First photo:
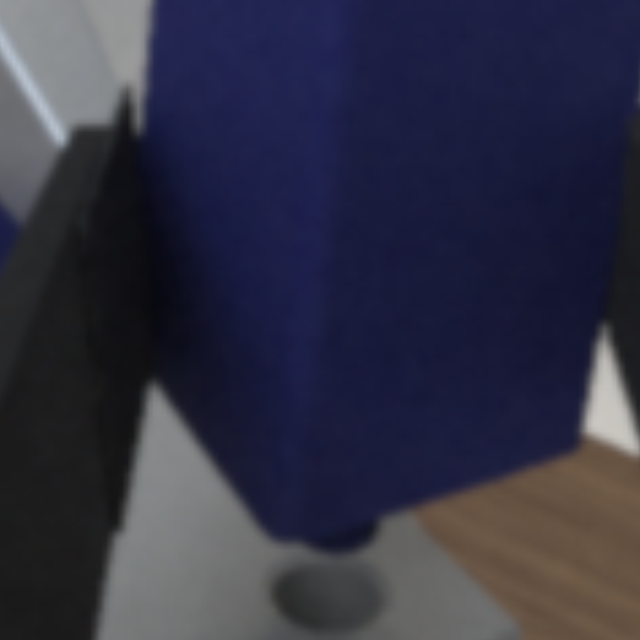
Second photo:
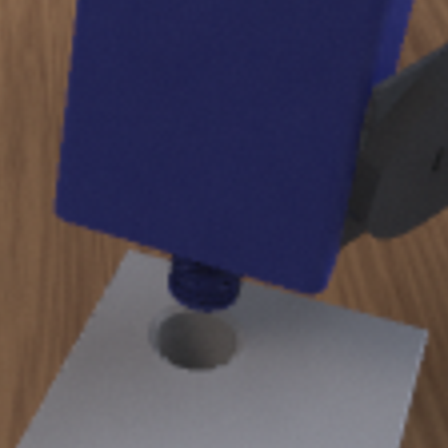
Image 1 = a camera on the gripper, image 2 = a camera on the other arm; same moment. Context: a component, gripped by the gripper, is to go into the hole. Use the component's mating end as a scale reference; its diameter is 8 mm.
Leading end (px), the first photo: [331, 524]
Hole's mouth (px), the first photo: [327, 590]
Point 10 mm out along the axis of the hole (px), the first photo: [336, 496]
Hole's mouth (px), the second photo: [196, 335]
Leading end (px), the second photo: [203, 290]
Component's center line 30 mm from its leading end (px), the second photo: [247, 47]
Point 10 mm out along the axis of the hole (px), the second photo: [203, 270]
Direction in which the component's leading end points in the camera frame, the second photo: [-0.13, 0.78, 0.61]
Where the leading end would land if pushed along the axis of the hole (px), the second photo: [198, 335]
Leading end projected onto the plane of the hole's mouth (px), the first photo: [325, 590]
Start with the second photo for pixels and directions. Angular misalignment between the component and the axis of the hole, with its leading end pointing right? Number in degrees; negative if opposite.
-3.6
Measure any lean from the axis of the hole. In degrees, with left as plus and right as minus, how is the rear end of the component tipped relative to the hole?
-3.6°
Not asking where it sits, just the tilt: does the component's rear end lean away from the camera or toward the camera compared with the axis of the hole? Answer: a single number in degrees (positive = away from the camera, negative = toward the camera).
4.5
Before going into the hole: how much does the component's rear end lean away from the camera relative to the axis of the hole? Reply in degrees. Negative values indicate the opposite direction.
4.5
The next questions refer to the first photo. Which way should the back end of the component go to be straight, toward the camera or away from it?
Away from the camera, by 5.7°.
